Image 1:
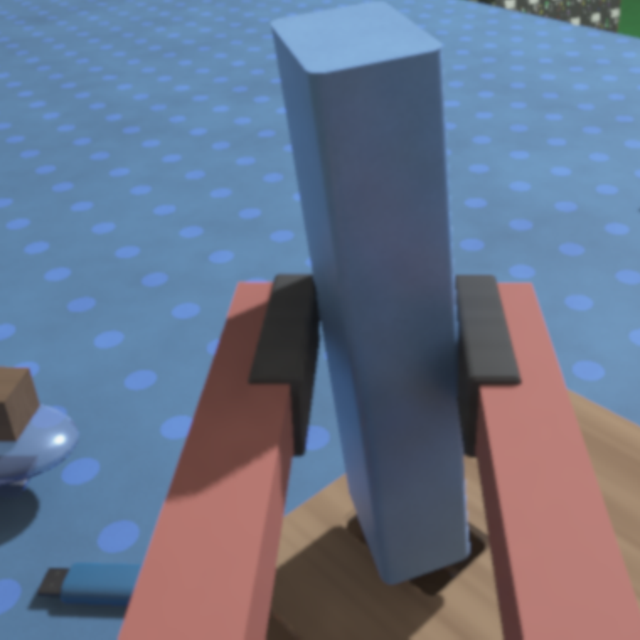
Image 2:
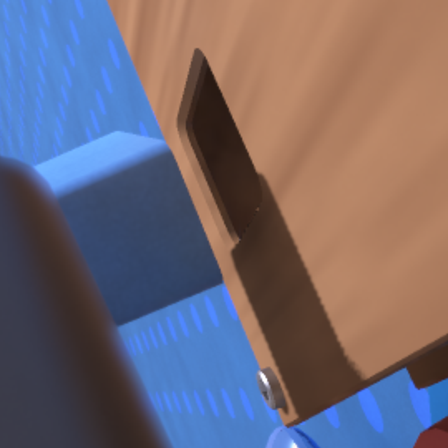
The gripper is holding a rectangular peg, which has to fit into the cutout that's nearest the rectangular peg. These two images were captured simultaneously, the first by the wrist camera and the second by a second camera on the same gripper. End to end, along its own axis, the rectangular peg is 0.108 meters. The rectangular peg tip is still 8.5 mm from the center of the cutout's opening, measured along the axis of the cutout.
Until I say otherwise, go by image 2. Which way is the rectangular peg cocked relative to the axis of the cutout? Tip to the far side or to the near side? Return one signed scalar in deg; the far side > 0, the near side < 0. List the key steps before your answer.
If it were straight, the rectangular peg would be seen about 80° from end-on
It's seen about 78° from end-on
Its rear end leans 80 - 78 = 2° to the near side, so its tip points to the far side
So: 2
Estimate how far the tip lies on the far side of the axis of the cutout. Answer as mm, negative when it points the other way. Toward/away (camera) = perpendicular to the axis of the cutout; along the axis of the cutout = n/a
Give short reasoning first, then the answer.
Image 2: tip at (165, 201), cutout at (214, 156)
Image 1: tip at (406, 518), cutout at (414, 531)
Let g be the gap along the axis, d the offset away from image 2's camera, and s the offset downward in image 2
s ≈ 3.7 mm
In image 2 it looks 7.7 mm out along the axis: 0.97 g + 0.23 d = 7.7
In image 1 it looks -1.9 mm across the axis (right is positive): -0.51 d - 0.86 s = -1.9
Solving: g = 8.5 mm, d = -2.5 mm
So: -2.5
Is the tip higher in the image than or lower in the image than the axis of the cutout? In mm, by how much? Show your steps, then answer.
Tip at (165, 201), cutout at (214, 156)
Gap along the axis ≈ 8.5 mm
Pushed straight in, it lands at (228, 181)
Its miss has a component of 27.8 px toward the bottom of the picture
Scale that way ≈ 7.56 px/mm
Offset = 27.8 / 7.56 = 3.7 mm
So: 3.7 mm lower
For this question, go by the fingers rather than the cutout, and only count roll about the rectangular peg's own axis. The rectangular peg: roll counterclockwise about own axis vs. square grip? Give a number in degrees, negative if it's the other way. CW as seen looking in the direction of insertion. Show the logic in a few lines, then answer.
Across its tip, its midline runs from (137, 135) to (191, 266)
Square in the fingers, that would run from (145, 139) to (183, 259)
So it's rolled about 19° counterclockwise
So: 19
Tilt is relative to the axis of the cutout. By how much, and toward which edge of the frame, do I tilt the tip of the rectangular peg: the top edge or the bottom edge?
5° toward the bottom edge
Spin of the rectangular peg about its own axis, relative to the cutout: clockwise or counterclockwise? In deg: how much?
26° clockwise
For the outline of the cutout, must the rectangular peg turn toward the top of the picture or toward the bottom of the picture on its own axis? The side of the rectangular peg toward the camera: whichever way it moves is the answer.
up
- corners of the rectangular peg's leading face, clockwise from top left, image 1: (346, 485), (424, 460), (472, 555), (384, 587)
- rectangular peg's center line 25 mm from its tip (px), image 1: (396, 436)
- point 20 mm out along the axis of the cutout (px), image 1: (414, 465)
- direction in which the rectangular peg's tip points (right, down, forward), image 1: [0.09, 0.85, 0.52]
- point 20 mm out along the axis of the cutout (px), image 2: (69, 203)
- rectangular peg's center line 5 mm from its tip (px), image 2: (129, 216)
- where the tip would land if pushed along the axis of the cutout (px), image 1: (406, 546)
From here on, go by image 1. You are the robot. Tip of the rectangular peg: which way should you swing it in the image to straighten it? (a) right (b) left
b
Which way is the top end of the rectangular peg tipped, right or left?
It's tipped left.
